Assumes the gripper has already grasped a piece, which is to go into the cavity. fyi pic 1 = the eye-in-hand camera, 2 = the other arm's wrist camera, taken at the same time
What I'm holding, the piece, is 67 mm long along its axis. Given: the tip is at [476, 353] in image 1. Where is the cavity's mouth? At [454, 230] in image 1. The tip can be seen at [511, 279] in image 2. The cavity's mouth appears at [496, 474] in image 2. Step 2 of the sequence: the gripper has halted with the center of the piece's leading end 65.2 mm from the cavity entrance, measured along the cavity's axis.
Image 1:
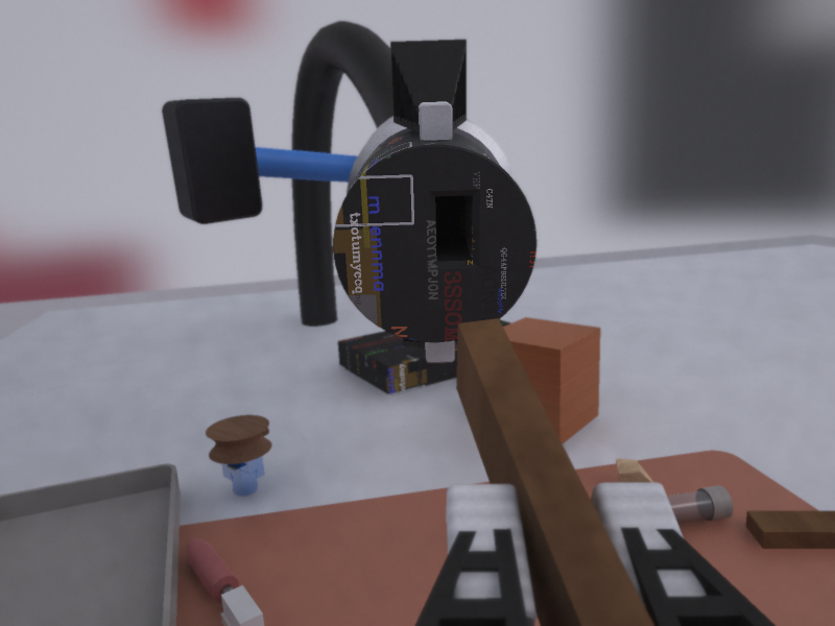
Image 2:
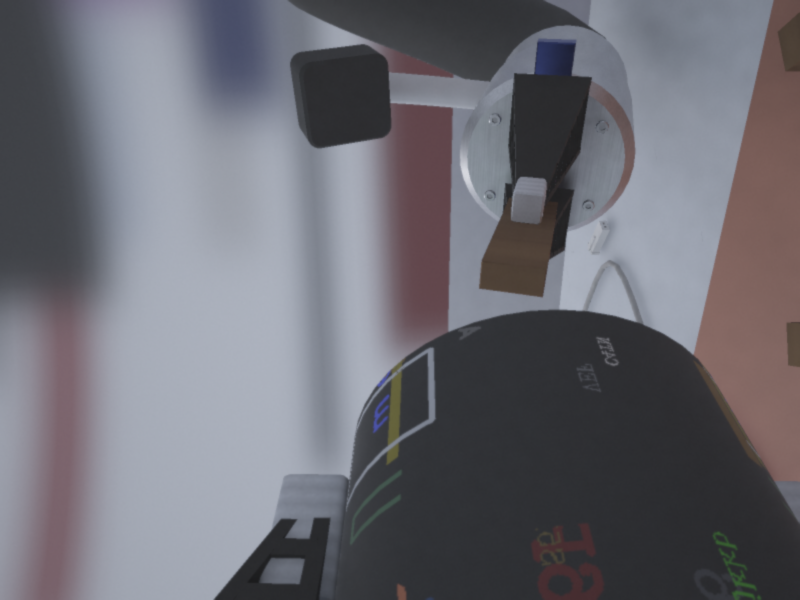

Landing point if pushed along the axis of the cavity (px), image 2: [557, 475]

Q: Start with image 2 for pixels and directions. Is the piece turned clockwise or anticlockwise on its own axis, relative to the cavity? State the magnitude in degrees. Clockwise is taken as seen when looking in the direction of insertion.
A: Anticlockwise, 1 deg
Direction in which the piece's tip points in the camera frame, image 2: [-0.28, 0.41, -0.87]
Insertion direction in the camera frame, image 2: [-0.03, 0.57, -0.82]

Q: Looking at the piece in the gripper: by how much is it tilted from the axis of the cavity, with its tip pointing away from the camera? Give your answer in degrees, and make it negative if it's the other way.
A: -13
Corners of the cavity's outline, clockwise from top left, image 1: [435, 197], [473, 196], [473, 262], [436, 263]
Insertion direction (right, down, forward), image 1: [-0.01, -0.36, 0.93]
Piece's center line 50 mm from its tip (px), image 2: [528, 224]
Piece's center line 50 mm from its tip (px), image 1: [565, 566]
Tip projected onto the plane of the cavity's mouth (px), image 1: [455, 265]
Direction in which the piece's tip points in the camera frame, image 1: [-0.18, -0.57, 0.80]
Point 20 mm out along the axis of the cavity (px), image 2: [486, 396]
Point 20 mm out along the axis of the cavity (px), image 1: [459, 247]
